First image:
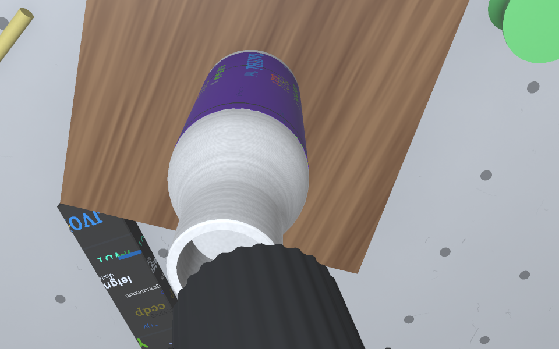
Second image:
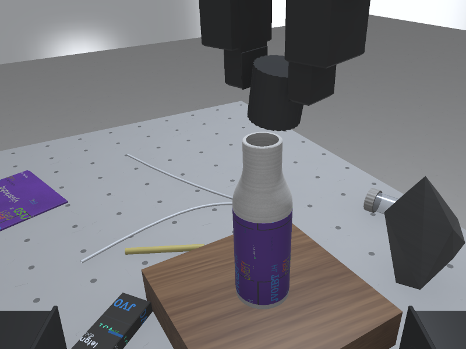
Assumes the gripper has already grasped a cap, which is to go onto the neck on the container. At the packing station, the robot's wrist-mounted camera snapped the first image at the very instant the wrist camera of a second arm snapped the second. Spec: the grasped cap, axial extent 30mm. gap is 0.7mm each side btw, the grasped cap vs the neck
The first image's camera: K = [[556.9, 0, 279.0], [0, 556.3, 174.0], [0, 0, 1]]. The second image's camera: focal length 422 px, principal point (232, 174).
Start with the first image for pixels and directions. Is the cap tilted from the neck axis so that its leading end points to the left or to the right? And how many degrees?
left, 10°

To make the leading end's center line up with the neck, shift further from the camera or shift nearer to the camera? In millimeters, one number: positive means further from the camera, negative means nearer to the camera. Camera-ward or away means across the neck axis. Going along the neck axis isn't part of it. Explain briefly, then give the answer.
The first image: leading end at (258, 315), neck at (224, 271)
The second image: leading end at (273, 117), neck at (262, 139)
Let g be the gap along the axis, d the offset away from the first image's camera, and s the offset to the right in the first image
s ≈ 7.0 mm
In the first image it looks 6.6 mm out along the axis: 0.58 g + 0.82 d - 0.04 s = 6.6
In the second image it looks 12.1 mm out along the axis: 0.91 g - 0.28 d - 0.3 s = 12.1
Solving: g = 14.9 mm, d = -2.2 mm
Answer: 2.2
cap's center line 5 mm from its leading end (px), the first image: (262, 335)
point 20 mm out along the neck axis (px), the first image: (213, 341)
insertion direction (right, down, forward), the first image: [0.00, -0.42, 0.91]
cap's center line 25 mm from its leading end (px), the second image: (280, 74)
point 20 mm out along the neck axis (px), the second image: (262, 106)
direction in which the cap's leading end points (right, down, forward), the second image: [-0.08, 0.80, 0.59]
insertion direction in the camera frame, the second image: [0.03, 0.87, 0.48]
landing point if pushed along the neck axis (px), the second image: (273, 142)
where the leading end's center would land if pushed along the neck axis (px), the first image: (260, 266)
